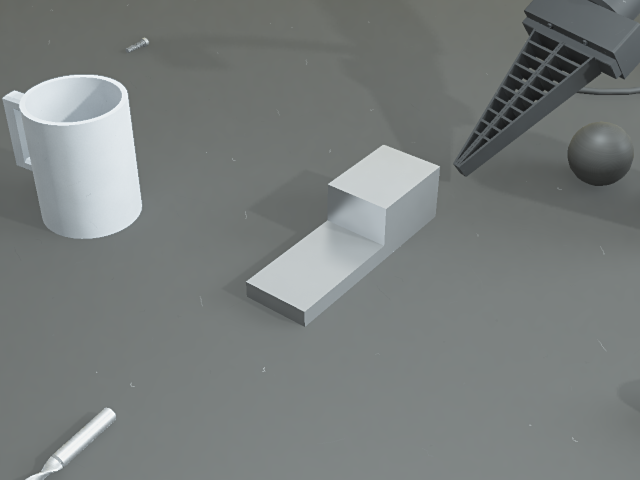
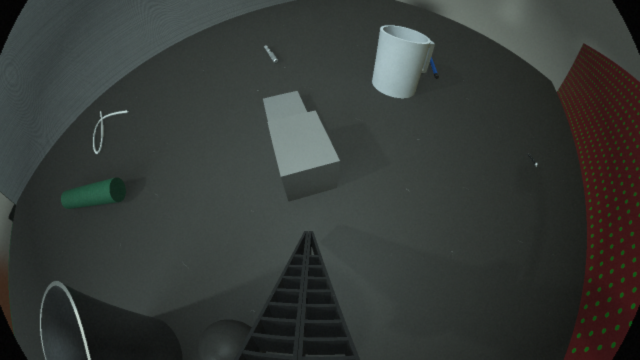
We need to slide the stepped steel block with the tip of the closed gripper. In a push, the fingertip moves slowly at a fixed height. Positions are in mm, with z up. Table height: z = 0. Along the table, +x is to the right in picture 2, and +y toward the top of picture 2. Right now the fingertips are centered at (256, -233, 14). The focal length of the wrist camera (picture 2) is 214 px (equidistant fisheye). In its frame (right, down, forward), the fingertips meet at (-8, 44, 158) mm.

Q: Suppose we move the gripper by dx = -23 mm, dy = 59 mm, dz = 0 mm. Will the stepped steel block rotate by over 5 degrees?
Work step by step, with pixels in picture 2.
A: The push goes from (309, 238) to (285, 173).
In picture 2, it goes mostly up.
The center of mass is at (297, 142).
The push's line passes left of the center of mass.
Pushing up, left of the center of mass, turns it clockwise.
Answer: Yes

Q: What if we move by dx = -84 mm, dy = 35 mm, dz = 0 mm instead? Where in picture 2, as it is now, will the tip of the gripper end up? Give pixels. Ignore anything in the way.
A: (217, 197)

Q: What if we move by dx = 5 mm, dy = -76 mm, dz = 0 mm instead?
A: (315, 340)
